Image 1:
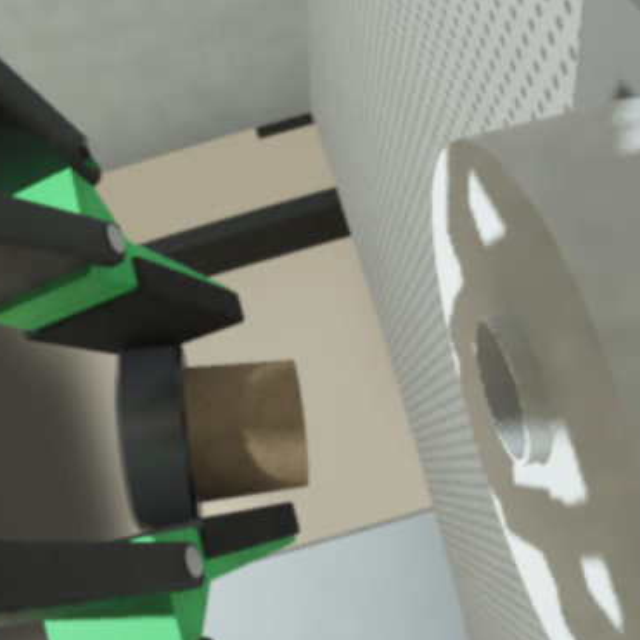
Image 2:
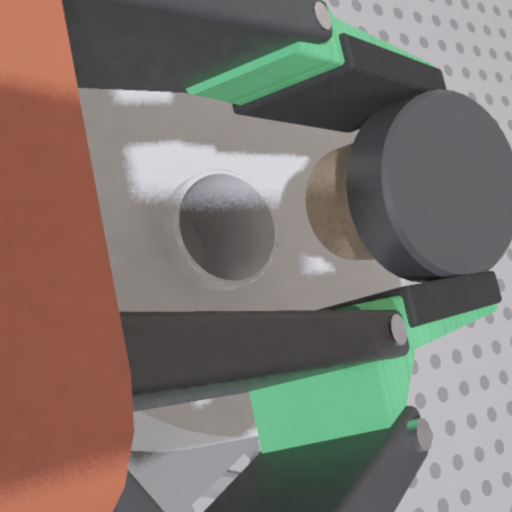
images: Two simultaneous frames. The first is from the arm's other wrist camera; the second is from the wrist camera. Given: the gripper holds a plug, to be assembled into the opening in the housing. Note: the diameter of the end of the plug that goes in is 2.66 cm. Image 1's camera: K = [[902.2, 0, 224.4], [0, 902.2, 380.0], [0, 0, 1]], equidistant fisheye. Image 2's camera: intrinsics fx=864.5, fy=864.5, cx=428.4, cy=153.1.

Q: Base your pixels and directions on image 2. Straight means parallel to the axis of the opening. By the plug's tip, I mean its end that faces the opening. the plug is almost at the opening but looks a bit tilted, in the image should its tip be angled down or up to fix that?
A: its tip should be angled down.
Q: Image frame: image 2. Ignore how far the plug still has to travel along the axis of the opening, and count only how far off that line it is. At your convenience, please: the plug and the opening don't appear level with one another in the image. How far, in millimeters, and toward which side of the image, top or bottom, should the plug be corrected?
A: Toward the top, 7.0 mm
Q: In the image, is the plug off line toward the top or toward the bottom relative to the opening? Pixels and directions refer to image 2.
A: Toward the bottom
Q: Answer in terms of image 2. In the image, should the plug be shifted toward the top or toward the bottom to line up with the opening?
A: Toward the top
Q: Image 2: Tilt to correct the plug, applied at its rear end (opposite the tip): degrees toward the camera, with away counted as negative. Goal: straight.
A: -7.1°
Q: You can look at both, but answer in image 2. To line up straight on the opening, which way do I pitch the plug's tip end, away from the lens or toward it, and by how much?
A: Toward the lens, 7.1°
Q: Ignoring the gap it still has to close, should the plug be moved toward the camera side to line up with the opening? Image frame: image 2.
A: Yes
